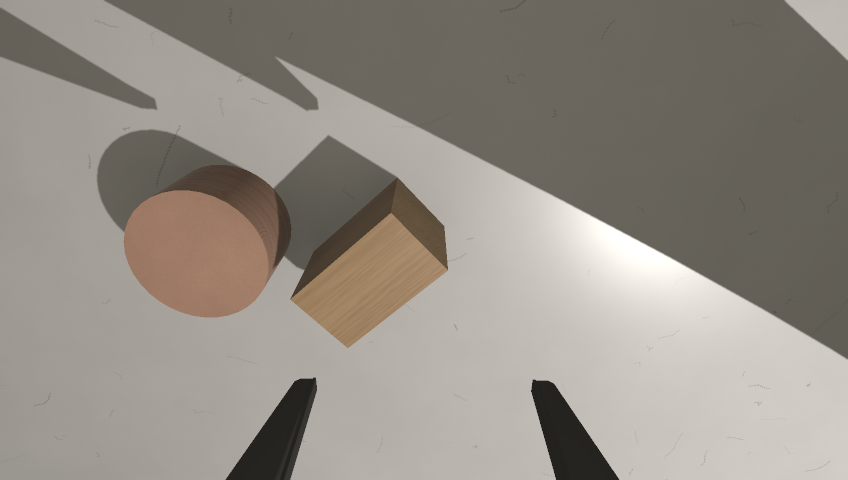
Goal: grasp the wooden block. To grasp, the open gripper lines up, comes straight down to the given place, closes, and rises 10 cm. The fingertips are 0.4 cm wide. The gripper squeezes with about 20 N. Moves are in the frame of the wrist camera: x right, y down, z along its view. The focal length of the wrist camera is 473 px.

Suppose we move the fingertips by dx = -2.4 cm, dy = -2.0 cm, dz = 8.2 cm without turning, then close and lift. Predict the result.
A finger hits the wooden block on the way in.

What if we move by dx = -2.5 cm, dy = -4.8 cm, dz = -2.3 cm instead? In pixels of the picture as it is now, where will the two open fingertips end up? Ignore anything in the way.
(190, 213) and (449, 215)

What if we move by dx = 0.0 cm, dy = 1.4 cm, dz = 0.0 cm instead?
(316, 430) and (531, 432)

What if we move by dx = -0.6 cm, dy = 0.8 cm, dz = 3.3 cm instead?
(321, 377) and (493, 379)

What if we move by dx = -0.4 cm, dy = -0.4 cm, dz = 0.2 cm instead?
(303, 366) and (515, 368)

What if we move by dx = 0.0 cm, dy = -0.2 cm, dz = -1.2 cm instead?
(306, 389) and (542, 391)

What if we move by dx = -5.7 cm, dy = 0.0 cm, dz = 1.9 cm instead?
(157, 365) and (346, 367)

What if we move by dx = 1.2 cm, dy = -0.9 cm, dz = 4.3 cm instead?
(373, 325) and (537, 327)

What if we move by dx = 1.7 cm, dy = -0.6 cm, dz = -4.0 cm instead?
(355, 410) and (658, 413)
